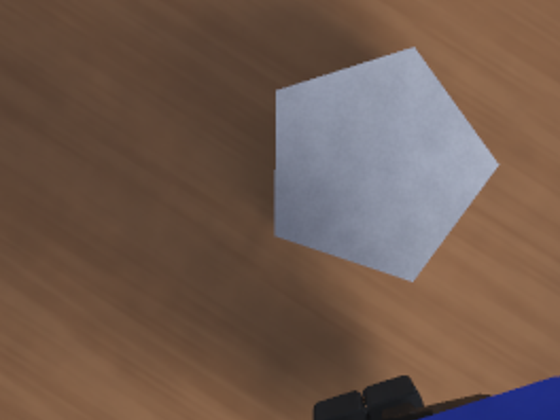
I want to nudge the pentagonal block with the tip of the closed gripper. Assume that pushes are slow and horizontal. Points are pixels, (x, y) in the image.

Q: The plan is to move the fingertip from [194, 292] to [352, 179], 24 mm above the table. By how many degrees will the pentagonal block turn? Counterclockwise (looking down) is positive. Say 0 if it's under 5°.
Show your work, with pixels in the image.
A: In the image, it goes mostly right.
The center of mass is at [371, 168]. Projected to the push's height, it's at [374, 165].
The push's line passes through the center of mass.
Pushing right, through the center of mass, slides it with almost no turn.
Answer: 0
